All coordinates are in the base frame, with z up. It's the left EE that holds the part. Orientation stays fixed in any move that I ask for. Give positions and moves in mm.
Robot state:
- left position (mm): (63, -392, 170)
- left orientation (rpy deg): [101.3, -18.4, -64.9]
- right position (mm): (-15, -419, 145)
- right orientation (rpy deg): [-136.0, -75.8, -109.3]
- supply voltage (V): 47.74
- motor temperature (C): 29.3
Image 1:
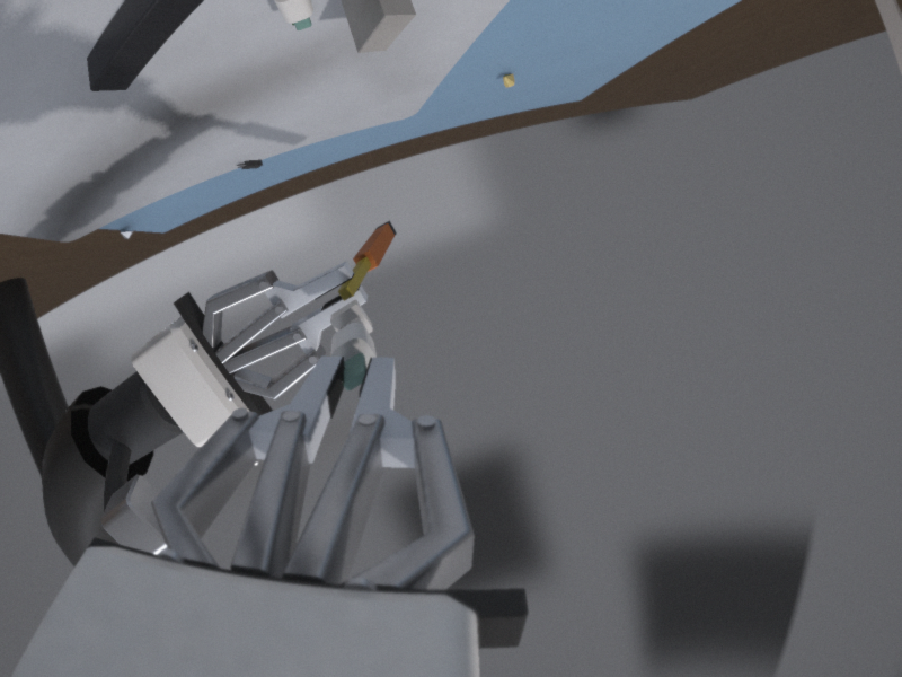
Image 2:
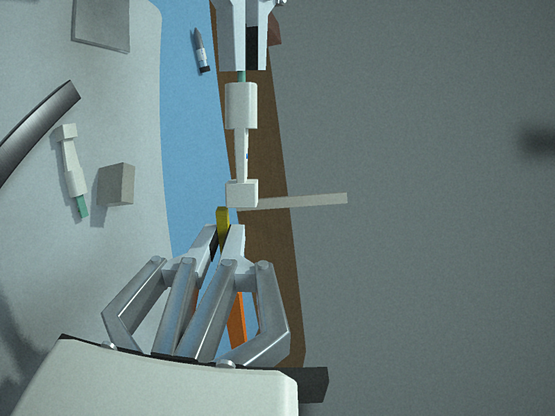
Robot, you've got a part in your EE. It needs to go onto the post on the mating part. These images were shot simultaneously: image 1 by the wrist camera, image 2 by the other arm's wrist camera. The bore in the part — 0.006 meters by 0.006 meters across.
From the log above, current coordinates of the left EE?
(63, -392, 170)
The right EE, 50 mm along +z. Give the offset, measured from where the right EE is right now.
(0, 0, 50)
